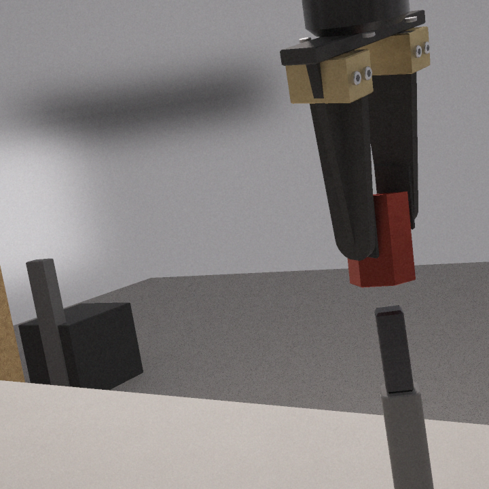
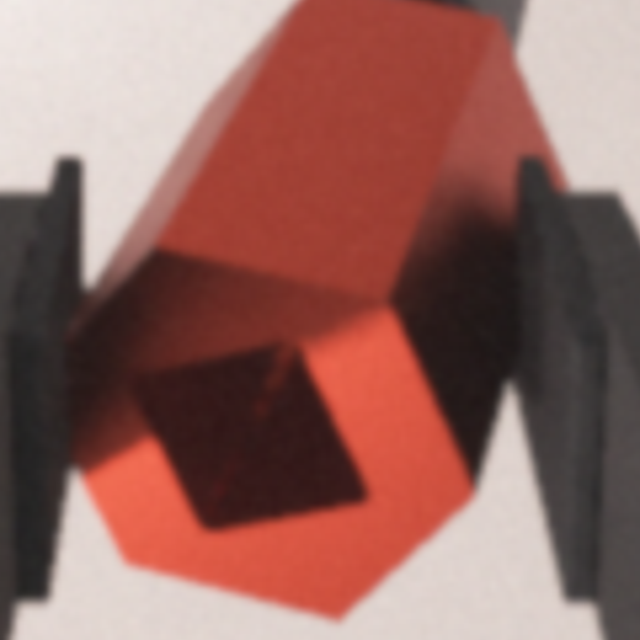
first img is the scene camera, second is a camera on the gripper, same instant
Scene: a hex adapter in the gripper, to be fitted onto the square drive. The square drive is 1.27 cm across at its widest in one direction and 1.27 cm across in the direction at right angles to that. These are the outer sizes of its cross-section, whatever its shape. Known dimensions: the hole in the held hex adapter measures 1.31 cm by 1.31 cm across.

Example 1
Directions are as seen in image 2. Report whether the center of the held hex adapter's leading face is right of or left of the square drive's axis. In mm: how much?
Left, 0.1 mm
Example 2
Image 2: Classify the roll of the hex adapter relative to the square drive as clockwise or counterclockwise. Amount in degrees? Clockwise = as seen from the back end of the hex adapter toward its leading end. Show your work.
Across its leading end, its midline runs from [243, 177] to [536, 100]
Matched to the square drive, that would run from [259, 204] to [520, 72]
So it's rolled about 12° clockwise
=> Clockwise, 12°
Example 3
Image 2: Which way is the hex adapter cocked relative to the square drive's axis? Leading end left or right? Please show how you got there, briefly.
Leading end at [385, 140]
30 mm back along its center line: [290, 347]
If it were straight, that would be at [319, 352]
The difference has a component of 28.8 px left
At about 14.42 px/mm, that's 28.8 / 14.42 = 2.0 mm
Its back end leans asin(2.0 / 30) = 4° that way, so its leading end points right
=> Right
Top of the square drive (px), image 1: [388, 308]
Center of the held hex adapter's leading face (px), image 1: [382, 281]
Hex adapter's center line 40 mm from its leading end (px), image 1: [373, 196]
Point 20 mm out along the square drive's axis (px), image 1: [382, 267]
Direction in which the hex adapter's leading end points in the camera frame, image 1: [0.11, 0.99, 0.08]
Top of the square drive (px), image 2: [415, 51]
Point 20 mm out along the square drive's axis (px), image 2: [378, 168]
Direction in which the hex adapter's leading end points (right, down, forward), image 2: [0.27, -0.40, 0.87]
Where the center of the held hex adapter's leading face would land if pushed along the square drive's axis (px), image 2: [408, 67]
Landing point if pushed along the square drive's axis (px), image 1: [386, 308]
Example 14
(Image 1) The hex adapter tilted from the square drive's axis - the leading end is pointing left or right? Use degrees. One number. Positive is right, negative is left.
-2
